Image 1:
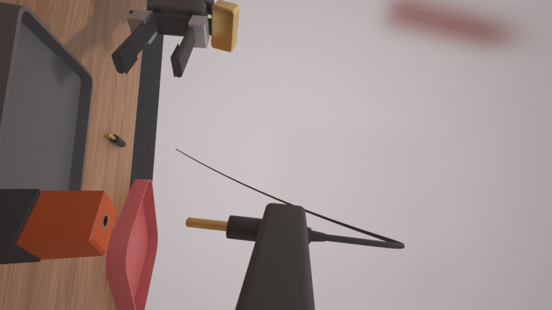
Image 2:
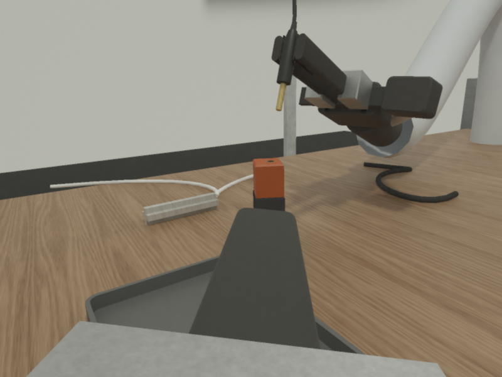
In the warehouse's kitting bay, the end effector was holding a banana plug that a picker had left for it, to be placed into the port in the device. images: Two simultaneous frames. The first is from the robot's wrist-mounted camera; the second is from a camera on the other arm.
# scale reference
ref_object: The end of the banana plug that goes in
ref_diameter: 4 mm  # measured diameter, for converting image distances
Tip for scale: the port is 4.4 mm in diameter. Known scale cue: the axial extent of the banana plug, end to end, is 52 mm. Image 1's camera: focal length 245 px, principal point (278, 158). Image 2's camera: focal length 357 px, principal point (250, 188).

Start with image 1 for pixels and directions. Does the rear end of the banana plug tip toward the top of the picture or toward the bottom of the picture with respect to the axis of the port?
Down
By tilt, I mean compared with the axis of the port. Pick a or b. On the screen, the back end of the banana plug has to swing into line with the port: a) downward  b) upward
b
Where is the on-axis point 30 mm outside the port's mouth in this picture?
(183, 218)
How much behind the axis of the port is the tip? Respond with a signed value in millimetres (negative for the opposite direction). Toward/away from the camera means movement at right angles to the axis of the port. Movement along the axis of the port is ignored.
-7.4
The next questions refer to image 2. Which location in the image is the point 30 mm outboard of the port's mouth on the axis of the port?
(269, 115)
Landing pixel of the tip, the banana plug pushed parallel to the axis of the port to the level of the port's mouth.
(278, 159)
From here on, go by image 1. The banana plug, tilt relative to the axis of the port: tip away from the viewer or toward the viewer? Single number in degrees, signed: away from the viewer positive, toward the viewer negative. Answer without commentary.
+18
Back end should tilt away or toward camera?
away
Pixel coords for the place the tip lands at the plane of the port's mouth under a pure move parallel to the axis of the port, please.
(97, 225)
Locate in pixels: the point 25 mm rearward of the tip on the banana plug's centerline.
(245, 228)
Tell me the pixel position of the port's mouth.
(105, 220)
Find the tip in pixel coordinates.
(187, 221)
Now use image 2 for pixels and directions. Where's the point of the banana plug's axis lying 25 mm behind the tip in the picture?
(285, 72)
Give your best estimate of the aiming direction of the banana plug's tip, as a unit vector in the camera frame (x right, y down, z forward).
[-0.18, 0.98, 0.02]
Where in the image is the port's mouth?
(270, 161)
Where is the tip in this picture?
(278, 110)
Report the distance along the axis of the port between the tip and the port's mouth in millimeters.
32.1 mm
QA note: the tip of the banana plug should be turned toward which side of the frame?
Right
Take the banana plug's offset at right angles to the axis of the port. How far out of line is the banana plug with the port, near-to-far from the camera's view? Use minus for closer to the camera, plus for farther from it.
+5.1 mm
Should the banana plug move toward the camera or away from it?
toward
